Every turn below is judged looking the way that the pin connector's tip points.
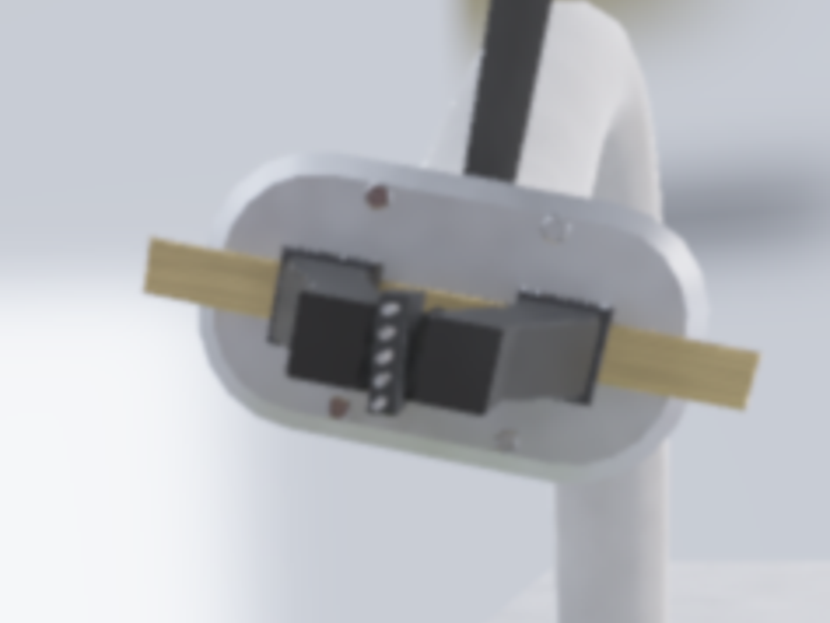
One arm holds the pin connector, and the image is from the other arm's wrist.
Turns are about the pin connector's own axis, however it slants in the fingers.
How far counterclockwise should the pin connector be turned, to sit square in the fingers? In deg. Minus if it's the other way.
5
